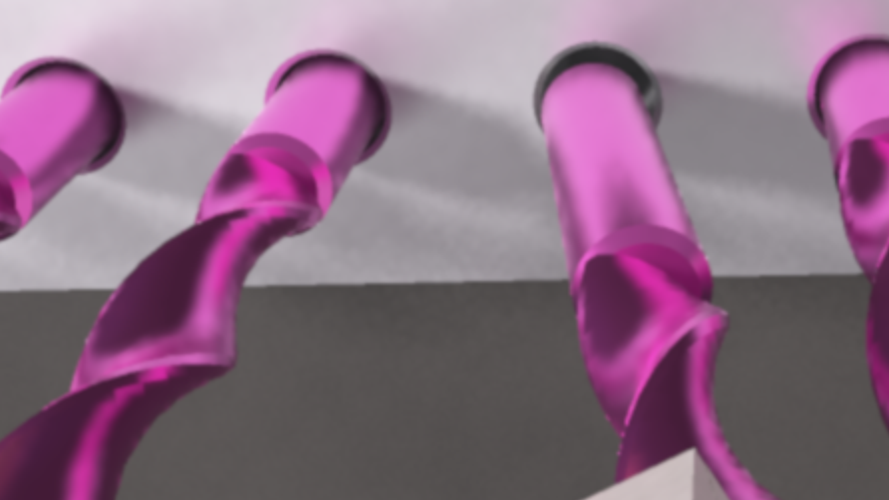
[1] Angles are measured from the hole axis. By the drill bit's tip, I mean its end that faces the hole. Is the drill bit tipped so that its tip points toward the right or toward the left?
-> Its tip points toward the left.
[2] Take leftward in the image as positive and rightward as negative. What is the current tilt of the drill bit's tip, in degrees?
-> 8°
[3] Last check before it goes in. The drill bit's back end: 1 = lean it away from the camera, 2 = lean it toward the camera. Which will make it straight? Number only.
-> 1
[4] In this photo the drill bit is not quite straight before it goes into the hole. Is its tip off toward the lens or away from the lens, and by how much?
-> Away from the lens, 5°
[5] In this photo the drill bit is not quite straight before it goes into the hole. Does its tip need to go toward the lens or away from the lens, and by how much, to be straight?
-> Toward the lens, 5°
